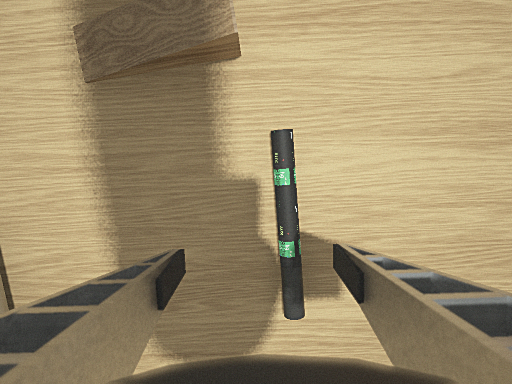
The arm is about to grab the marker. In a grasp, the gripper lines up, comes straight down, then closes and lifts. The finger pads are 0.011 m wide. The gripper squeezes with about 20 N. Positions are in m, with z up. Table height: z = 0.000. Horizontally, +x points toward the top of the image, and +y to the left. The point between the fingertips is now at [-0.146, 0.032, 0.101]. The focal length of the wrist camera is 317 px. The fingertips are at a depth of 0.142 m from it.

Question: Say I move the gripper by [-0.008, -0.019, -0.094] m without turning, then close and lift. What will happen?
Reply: It's held firmly, and lifts cleanly.
